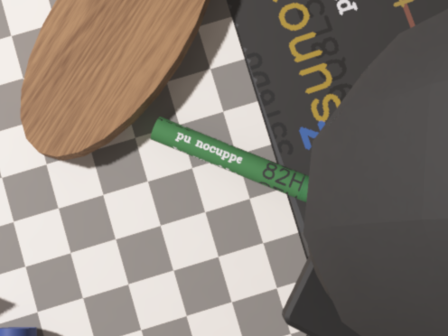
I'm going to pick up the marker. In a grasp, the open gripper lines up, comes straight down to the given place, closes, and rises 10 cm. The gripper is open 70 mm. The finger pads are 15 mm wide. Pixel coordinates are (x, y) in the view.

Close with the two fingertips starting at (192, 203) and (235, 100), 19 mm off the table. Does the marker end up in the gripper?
No
